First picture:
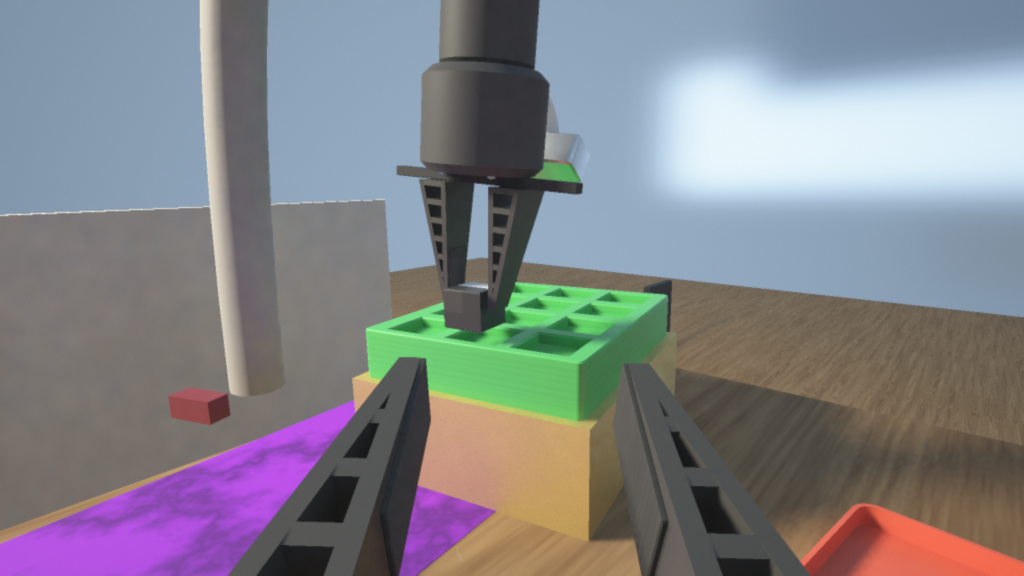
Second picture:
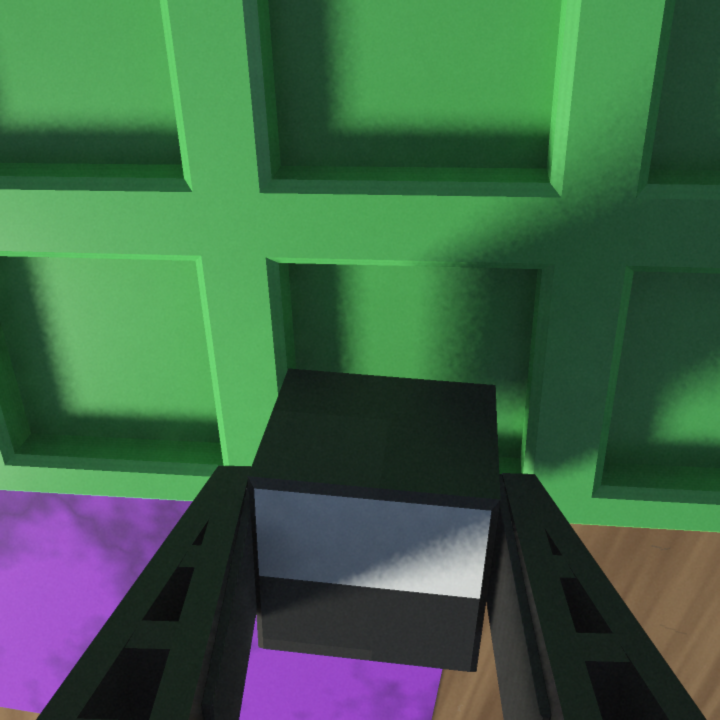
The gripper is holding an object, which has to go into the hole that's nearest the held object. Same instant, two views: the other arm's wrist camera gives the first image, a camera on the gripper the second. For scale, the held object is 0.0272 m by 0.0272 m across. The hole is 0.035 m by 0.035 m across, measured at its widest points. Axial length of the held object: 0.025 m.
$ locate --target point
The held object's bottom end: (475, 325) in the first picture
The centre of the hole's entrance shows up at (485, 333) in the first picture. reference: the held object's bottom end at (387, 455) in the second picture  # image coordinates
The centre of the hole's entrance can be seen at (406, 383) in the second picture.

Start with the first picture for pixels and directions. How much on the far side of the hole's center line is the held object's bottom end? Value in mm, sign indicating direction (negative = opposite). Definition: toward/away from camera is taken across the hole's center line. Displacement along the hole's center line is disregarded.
-5.3

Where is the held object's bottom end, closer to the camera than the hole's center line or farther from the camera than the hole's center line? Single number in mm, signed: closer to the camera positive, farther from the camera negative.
5.3

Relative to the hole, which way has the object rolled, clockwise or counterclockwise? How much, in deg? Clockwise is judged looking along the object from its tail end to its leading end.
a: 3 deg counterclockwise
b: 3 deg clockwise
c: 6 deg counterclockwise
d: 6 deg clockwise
b

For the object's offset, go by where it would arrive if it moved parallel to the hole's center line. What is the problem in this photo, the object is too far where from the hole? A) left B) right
A

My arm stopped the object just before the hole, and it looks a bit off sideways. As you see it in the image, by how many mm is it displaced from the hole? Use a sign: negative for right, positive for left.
+6.1 mm

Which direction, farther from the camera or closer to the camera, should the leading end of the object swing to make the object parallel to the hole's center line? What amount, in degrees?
0 deg
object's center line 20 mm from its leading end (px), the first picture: (474, 294)
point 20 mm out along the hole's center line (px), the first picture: (484, 303)
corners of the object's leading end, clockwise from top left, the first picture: (446, 327), (471, 318), (503, 323), (480, 333)
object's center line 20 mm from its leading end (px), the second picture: (372, 557)
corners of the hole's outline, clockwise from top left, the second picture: (276, 266), (542, 273), (522, 486), (293, 474)
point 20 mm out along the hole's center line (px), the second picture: (395, 470)
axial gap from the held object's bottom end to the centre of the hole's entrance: 6.9 mm
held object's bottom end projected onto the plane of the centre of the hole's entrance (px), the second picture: (391, 427)
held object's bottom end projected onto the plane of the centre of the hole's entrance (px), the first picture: (475, 336)
